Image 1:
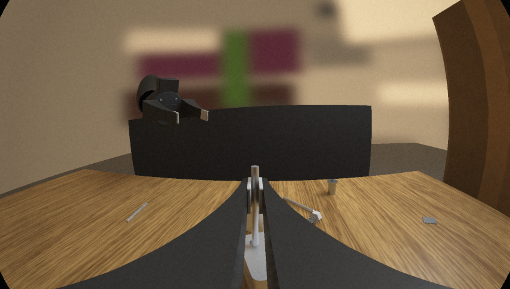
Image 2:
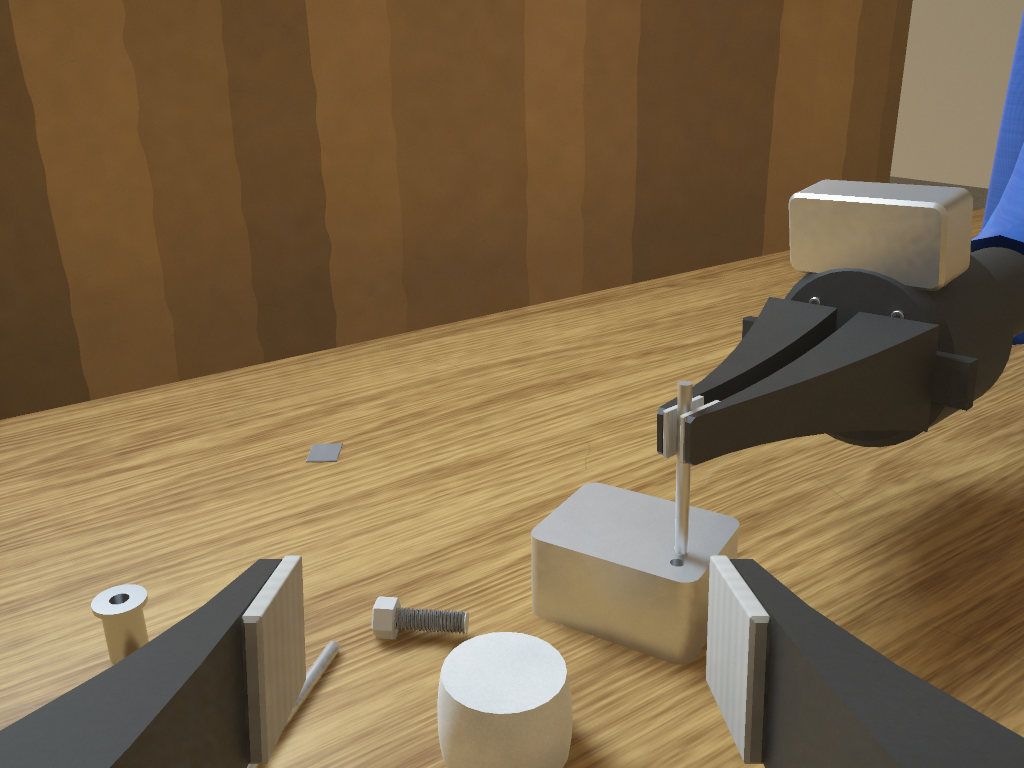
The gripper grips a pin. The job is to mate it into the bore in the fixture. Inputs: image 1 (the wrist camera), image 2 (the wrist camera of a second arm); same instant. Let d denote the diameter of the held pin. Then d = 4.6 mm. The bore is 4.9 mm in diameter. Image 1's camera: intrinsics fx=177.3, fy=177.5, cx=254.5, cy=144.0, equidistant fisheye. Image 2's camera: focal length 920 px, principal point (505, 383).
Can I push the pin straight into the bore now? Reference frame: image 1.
Not yet. Tilt the pin's back end 3° to the left, pivoting on its tip. Shift the pin 0.17 cm to the left and 0.48 cm further from the camera. Then push it straight in.
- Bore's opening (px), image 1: (252, 242)
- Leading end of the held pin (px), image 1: (254, 245)
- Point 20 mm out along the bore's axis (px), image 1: (251, 220)
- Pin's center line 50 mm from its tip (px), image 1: (254, 183)
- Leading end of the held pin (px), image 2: (681, 554)
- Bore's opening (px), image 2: (677, 562)
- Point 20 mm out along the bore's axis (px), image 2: (680, 509)
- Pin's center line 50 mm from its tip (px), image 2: (684, 416)
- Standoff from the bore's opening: 0.02 cm
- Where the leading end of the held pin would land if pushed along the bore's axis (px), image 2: (681, 555)
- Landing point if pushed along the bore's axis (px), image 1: (255, 245)

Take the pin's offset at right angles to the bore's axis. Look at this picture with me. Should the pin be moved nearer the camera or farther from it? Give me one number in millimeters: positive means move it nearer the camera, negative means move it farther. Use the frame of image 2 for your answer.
+4.9 mm

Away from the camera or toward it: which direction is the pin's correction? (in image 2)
Toward the camera.

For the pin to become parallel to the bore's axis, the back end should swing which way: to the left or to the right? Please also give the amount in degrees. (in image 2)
Right, 2°

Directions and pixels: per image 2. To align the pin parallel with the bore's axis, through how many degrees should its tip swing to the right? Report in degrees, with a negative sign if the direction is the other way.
-2
